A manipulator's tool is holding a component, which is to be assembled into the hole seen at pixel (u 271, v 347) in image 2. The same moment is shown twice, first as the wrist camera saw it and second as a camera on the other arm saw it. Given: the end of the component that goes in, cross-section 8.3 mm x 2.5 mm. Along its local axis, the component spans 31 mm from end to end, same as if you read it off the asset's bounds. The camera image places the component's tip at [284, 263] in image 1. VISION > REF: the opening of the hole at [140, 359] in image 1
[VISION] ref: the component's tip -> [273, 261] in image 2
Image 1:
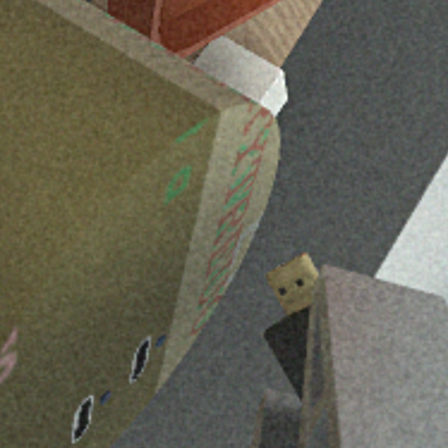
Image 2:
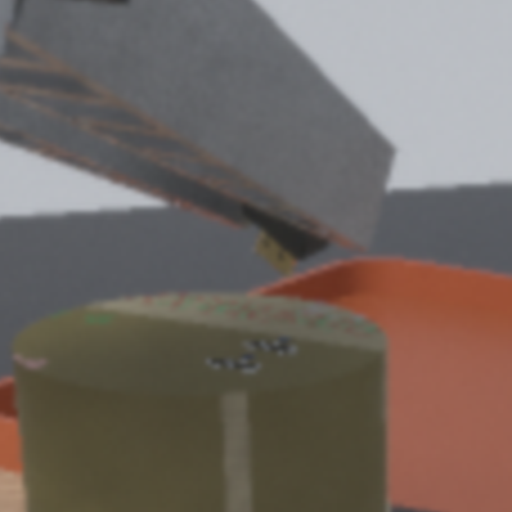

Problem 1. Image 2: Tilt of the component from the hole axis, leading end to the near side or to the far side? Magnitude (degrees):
27° to the far side
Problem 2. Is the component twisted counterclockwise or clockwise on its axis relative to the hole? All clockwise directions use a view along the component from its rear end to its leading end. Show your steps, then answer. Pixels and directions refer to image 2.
Across its leading end, its midline runs from [256, 247] to [290, 276]
Matched to the hole, that would run from [253, 248] to [292, 274]
So it's rolled about 10° clockwise
Answer: clockwise
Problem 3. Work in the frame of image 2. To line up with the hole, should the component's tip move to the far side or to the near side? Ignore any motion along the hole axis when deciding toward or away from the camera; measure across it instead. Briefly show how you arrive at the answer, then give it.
Image 2: leading end at [273, 261], hole at [271, 347]
Image 1: leading end at [284, 263], hole at [140, 359]
Let g be the gap along the axis, d the offset away from image 2's camera, and s the offset to the right in image 2
s ≈ 0.8 mm
In image 2 it looks 14.6 mm out along the axis: 0.96 g + 0.27 d = 14.6
In image 1 it looks -22.0 mm across the axis (down is positive): -1.0 d - 0.01 s = -22.0
Solving: g = 9.0 mm, d = 22.0 mm
Answer: near side
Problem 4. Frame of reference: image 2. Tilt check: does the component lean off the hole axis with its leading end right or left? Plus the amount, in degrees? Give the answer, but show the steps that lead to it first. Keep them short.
Leading end at [273, 261]
10 mm back along its center line: [288, 217]
If it were straight, that would be at [271, 203]
The difference has a component of 16.4 px right
At about 5.95 px/mm, that's 16.4 / 5.95 = 2.8 mm
Its rear end leans asin(2.8 / 10) = 16° that way, so its leading end points left
Answer: 16° left
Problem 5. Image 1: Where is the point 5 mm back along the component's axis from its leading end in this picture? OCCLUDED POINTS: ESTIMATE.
[302, 294]
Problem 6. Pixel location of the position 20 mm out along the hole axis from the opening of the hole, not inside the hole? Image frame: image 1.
[260, 442]
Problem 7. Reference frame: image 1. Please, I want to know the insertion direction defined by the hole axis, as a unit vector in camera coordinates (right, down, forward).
[-0.84, -0.50, 0.20]
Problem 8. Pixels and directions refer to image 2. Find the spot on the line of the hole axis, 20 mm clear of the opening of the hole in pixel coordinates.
[267, 225]
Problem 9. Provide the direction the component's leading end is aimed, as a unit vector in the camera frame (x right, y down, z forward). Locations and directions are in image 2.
[-0.35, 0.61, 0.71]
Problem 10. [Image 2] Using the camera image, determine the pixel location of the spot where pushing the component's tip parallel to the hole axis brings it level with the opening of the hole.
[274, 312]
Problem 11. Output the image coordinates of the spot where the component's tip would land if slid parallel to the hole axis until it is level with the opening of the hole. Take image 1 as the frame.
[233, 231]
